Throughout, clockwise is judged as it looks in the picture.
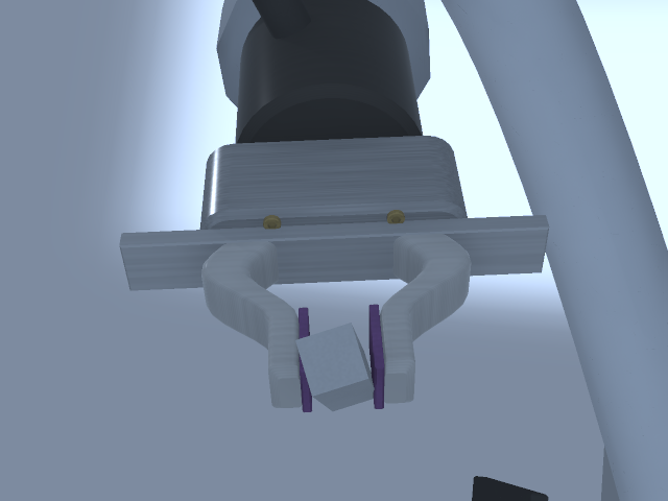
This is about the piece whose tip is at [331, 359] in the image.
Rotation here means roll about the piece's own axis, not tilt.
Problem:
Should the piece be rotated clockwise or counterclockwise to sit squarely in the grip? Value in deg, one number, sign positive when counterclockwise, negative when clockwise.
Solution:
-14
